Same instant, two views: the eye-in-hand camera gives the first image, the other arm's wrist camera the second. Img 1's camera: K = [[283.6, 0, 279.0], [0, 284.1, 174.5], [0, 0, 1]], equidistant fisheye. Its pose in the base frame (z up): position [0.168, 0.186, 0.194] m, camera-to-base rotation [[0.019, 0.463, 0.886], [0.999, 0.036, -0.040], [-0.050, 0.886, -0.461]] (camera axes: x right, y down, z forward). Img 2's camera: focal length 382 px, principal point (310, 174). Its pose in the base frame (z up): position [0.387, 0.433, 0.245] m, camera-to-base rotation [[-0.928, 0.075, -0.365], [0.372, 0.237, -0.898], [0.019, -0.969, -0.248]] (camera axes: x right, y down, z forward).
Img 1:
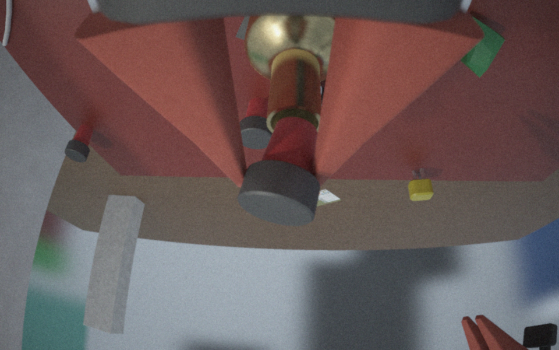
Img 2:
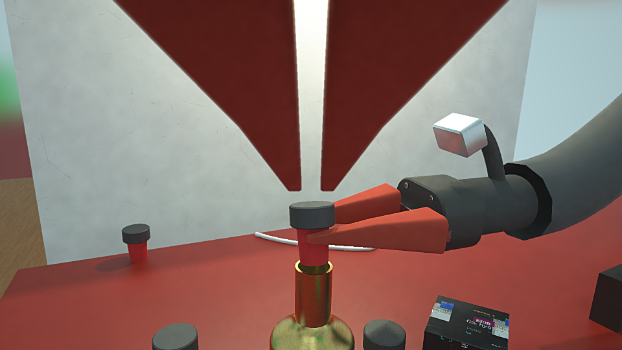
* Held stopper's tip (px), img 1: (296, 131)
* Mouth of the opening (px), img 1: (294, 124)
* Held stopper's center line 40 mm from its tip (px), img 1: (277, 202)
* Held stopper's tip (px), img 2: (314, 261)
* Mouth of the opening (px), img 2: (313, 265)
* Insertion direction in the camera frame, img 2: [-0.02, 0.97, 0.25]
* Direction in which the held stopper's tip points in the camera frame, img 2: [0.04, 1.00, 0.07]
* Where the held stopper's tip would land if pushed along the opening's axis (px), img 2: (314, 266)
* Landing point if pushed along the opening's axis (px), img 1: (296, 124)
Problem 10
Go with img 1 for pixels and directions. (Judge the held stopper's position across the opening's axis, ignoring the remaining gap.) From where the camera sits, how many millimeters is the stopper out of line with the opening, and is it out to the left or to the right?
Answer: 1 mm, to the right
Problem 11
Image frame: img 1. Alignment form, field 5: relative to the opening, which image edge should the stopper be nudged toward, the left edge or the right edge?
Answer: Left edge
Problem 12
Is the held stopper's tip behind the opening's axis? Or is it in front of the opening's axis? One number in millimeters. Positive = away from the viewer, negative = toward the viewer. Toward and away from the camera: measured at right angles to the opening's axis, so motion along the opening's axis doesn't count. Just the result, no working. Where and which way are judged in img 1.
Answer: 0
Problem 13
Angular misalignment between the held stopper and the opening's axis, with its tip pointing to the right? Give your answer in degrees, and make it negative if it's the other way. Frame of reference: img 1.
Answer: 11
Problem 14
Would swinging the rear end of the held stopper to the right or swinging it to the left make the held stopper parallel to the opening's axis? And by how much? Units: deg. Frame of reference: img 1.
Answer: Right, 11°
